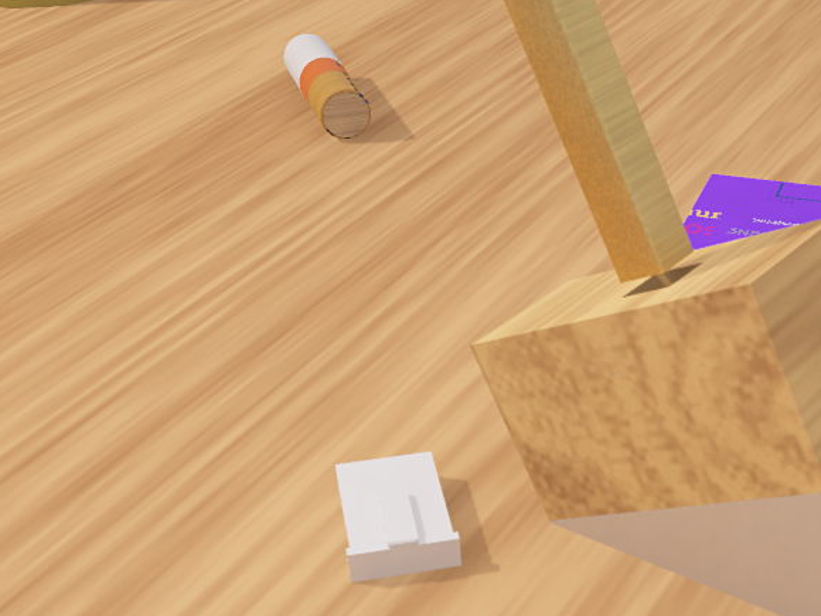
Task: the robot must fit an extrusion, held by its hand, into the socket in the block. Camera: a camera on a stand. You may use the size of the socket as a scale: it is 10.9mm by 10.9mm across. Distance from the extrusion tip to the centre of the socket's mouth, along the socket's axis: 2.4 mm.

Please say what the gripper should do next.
It's lined up and straight, so guide it straight in.
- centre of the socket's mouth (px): (662, 280)
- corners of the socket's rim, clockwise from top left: (620, 298), (655, 273), (704, 262), (669, 287)
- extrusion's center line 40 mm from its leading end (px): (564, 36)
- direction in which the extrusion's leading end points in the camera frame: [0.37, 0.87, 0.33]
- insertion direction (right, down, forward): [0.37, 0.87, 0.33]
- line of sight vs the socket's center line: 78.9 deg
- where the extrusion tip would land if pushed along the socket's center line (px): (662, 280)
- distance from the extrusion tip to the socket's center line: 0 mm
